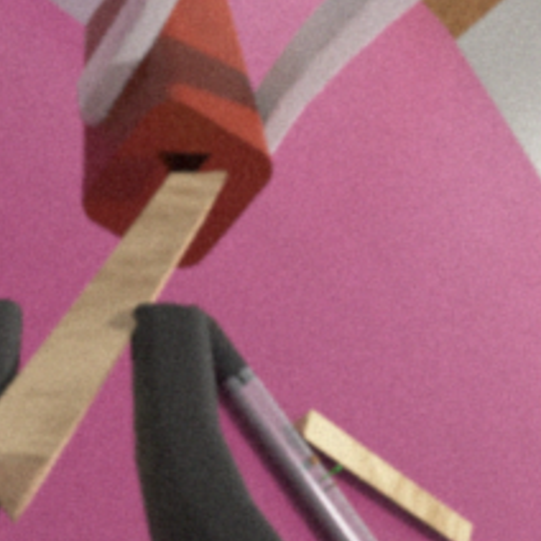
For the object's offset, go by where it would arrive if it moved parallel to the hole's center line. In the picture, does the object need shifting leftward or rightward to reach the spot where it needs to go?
It needs shifting leftward.
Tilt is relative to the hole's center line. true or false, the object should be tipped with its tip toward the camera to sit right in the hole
true
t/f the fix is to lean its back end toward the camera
false
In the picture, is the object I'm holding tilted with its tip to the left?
No
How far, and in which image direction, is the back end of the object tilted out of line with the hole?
14° to the left
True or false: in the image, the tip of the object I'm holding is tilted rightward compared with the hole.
True
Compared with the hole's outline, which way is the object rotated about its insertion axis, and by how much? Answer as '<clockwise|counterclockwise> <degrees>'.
counterclockwise 11
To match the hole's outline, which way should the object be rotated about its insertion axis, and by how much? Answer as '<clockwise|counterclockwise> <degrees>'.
clockwise 11
